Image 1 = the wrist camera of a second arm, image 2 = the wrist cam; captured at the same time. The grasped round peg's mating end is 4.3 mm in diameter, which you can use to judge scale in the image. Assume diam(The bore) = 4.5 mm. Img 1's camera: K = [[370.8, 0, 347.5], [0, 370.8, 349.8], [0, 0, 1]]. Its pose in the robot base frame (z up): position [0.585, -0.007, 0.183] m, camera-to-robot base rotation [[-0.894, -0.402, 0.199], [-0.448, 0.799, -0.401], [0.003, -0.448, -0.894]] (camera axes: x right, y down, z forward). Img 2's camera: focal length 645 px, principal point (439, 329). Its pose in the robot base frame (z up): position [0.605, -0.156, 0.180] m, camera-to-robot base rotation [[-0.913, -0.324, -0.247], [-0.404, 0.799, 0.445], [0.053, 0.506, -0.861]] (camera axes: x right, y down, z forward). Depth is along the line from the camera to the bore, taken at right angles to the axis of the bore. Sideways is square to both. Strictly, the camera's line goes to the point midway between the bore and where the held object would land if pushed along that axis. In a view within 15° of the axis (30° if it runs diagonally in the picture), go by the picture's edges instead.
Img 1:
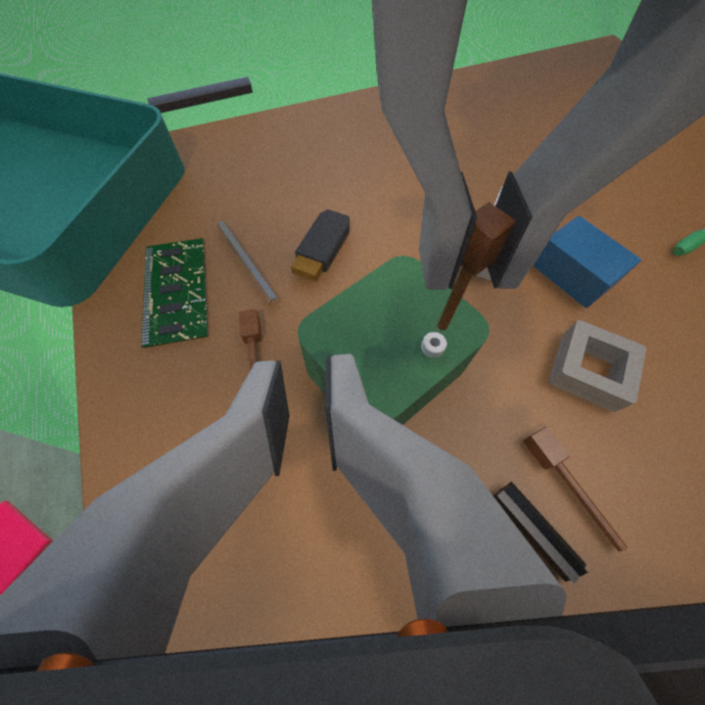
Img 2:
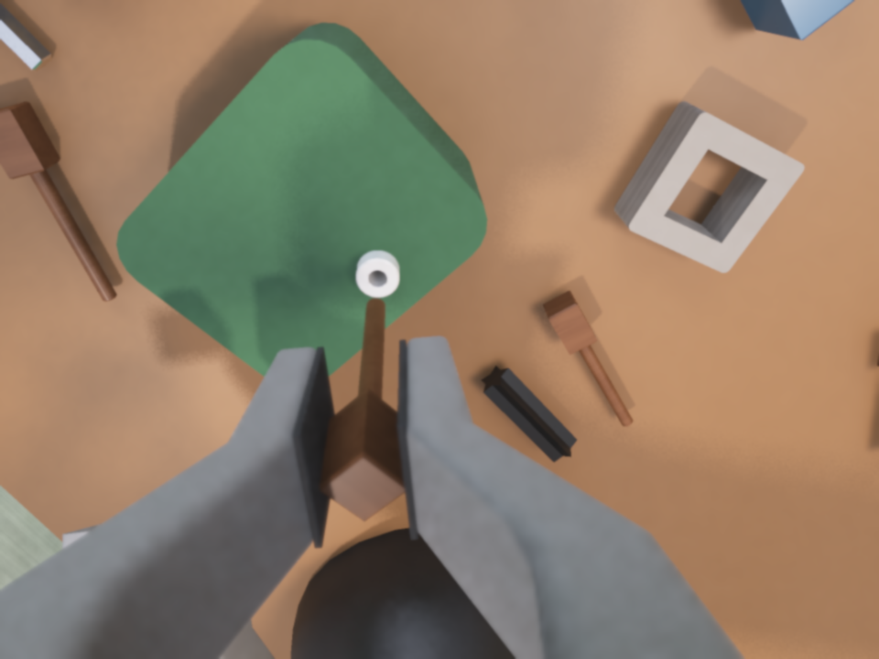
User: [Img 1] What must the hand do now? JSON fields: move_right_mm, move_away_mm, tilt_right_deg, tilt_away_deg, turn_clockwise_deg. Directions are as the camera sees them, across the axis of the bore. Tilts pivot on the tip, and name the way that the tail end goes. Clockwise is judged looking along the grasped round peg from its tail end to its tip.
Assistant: {"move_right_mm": 0.0, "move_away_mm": 0.0, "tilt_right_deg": 0, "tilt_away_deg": 0, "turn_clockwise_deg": 0}
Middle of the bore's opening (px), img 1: (435, 342)
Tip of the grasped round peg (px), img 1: (442, 326)
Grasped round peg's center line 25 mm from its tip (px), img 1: (459, 289)
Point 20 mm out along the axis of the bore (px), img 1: (446, 317)
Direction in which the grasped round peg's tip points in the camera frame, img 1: [0.00, 0.45, 0.89]
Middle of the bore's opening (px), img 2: (377, 279)
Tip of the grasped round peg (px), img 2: (376, 305)
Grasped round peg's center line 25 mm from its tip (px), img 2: (371, 369)
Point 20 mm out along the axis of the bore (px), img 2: (374, 320)
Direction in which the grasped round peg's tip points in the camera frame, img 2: [-0.05, -0.51, 0.86]
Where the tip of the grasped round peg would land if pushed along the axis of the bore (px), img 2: (377, 279)
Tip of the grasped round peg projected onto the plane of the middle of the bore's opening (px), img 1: (435, 342)
